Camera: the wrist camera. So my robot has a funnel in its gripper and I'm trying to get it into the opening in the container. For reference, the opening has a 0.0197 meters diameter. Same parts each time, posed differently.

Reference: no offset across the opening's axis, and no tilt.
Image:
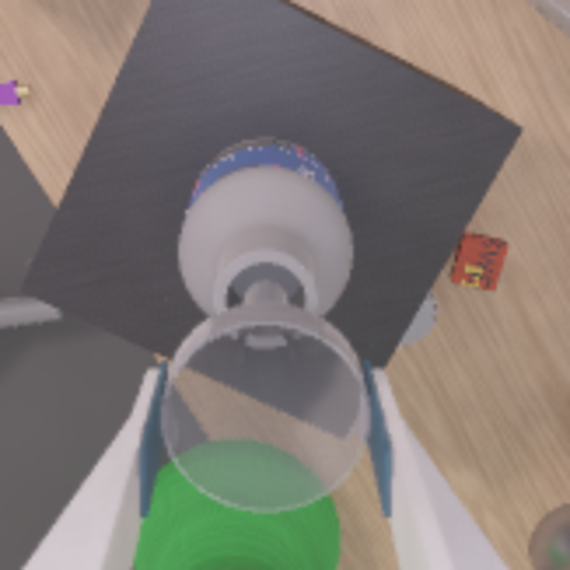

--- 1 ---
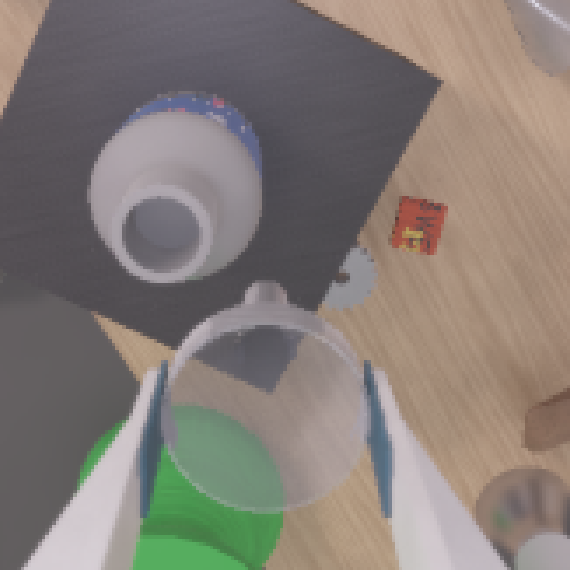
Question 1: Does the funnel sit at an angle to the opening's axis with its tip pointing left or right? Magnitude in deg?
0°

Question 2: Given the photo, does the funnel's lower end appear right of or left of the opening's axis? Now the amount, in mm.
Right, 28 mm

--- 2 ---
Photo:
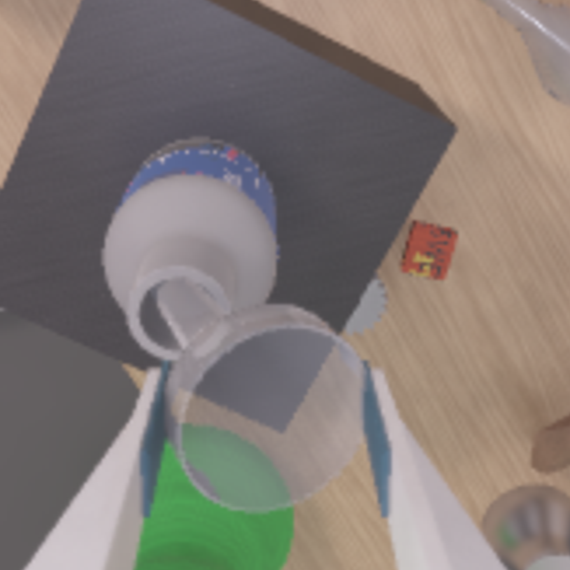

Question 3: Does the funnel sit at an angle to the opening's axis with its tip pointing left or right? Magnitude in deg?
Left, 21°
